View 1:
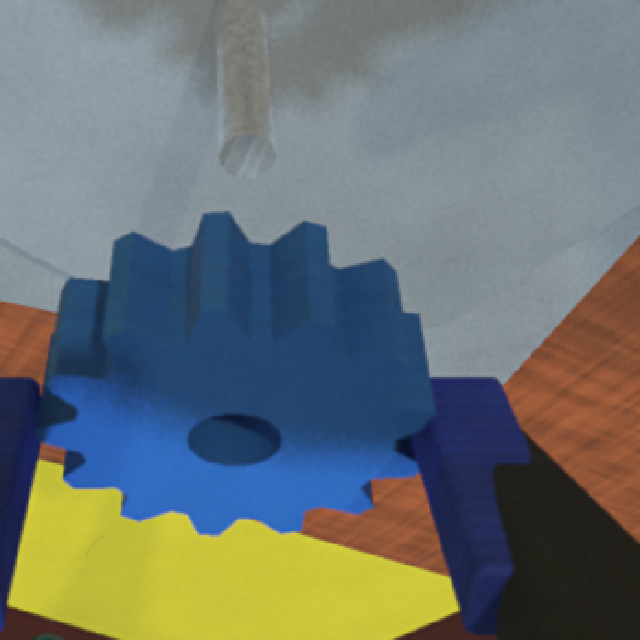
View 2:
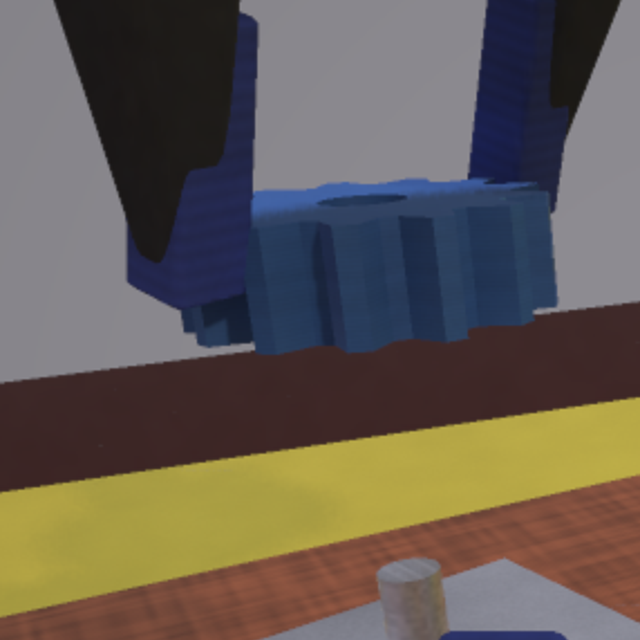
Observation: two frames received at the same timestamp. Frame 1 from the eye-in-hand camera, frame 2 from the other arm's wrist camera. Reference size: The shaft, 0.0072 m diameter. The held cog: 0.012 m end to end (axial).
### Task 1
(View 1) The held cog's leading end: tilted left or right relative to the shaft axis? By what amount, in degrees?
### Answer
2 deg right

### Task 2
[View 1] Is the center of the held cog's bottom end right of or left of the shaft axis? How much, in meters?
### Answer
0.0024 m left

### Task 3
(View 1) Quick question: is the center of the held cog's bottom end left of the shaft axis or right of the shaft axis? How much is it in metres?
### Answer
0.0024 m left

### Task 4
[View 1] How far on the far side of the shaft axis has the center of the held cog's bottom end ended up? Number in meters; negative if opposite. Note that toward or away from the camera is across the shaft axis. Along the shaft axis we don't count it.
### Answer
+0.0014
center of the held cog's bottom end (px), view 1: (234, 344)
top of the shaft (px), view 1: (247, 156)
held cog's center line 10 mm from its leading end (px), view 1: (234, 421)
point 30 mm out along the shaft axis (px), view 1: (256, 339)
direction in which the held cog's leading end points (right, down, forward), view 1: [0.03, -0.74, 0.67]
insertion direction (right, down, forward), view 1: [0.00, -0.74, 0.67]
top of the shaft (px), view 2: (408, 570)
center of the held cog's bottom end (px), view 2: (376, 313)
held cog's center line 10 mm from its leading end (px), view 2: (365, 221)
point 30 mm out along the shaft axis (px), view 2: (370, 314)
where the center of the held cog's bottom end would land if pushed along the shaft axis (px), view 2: (413, 561)
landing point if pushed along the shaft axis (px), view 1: (229, 165)
